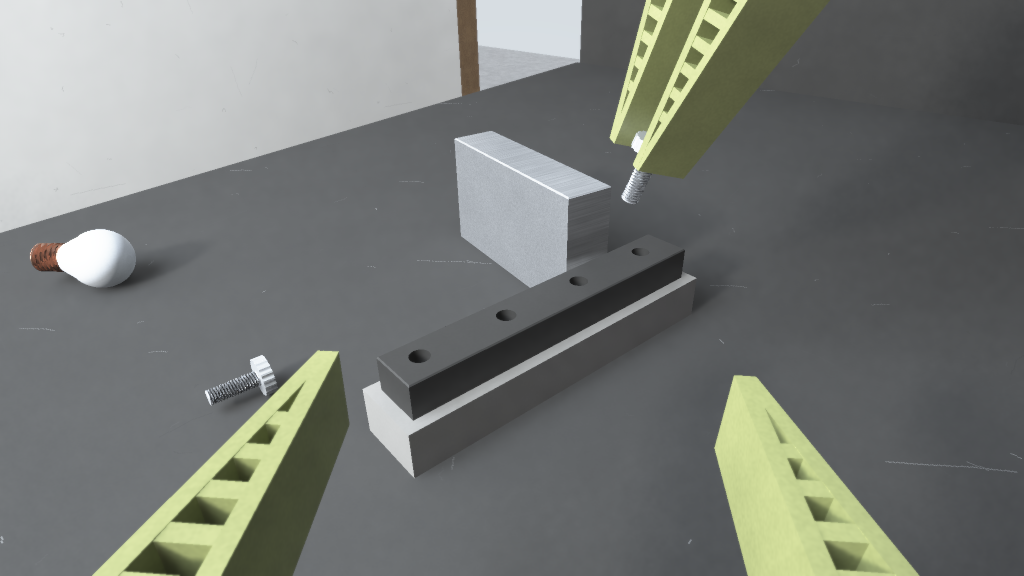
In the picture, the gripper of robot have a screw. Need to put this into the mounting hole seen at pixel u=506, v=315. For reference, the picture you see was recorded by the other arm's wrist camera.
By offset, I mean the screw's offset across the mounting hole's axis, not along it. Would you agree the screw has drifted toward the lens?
No
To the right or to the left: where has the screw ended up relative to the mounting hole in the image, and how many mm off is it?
To the right, 40 mm
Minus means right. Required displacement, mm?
40 mm
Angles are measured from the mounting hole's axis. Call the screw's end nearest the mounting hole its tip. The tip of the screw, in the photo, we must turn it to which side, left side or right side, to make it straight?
right
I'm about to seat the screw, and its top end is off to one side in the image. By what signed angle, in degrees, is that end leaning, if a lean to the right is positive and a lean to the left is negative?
20°
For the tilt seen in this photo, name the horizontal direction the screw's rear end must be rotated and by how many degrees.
Left, 20°
